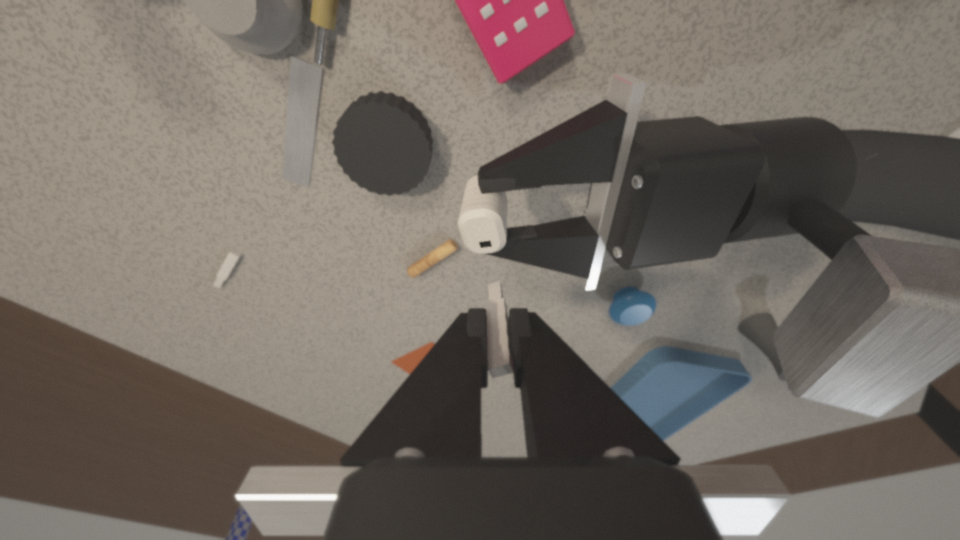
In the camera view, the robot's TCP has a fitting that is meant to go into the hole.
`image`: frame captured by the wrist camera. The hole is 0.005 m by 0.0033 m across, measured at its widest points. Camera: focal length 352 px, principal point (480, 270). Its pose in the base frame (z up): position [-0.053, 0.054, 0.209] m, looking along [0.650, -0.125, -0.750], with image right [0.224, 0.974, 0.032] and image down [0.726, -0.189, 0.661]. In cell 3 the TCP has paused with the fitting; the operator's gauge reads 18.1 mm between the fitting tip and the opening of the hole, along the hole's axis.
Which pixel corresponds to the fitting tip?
(495, 285)

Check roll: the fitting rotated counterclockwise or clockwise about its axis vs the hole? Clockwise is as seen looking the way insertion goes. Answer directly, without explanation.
Counterclockwise

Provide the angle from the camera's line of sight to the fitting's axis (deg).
34°

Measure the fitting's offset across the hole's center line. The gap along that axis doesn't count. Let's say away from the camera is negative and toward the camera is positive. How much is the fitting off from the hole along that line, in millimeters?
-5 mm

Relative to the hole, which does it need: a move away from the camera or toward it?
toward

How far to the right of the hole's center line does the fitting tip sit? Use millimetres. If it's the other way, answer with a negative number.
5

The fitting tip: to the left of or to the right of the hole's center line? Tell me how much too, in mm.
Right, 5 mm

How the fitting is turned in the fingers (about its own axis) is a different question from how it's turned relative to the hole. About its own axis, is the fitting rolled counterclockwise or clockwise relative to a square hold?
Counterclockwise

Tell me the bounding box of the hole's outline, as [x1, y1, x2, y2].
[478, 240, 492, 248]

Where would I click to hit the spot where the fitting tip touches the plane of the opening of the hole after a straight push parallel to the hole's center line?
(497, 254)

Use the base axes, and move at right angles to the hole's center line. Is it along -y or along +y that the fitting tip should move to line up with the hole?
-y

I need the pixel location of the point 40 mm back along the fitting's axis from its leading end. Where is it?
(500, 363)

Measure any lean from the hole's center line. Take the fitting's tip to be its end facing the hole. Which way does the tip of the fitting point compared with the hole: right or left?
Left

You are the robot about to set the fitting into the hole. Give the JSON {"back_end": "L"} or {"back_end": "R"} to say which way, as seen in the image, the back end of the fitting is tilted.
{"back_end": "R"}

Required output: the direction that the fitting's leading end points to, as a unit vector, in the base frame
[0.18, -0.01, -0.98]

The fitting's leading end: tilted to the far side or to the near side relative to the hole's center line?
Far side

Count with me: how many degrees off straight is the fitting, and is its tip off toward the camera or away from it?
13 degrees, away from the camera.

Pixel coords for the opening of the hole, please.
(485, 244)

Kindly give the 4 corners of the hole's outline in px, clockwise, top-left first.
(478, 241), (490, 240), (492, 246), (480, 248)

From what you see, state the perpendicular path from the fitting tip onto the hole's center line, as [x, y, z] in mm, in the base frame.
[-6.2, -3.9, -0.4]

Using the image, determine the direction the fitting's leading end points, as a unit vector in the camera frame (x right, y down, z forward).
[0.00, -0.52, 0.86]

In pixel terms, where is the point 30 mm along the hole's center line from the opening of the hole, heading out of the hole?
(479, 299)
